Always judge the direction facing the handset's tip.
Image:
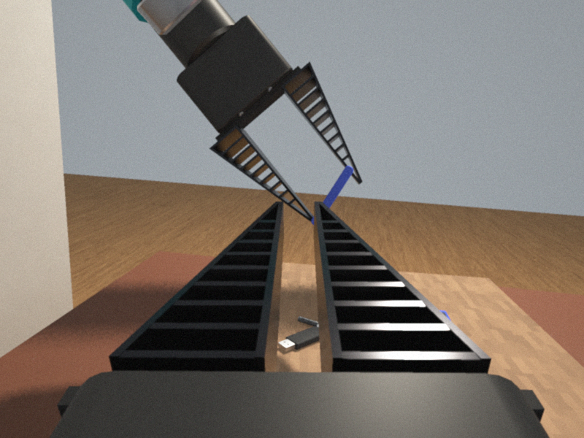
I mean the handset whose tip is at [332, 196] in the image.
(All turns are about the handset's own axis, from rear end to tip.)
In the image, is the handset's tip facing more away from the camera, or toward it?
Toward

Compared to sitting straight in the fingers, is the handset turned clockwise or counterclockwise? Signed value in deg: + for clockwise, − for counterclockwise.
-18
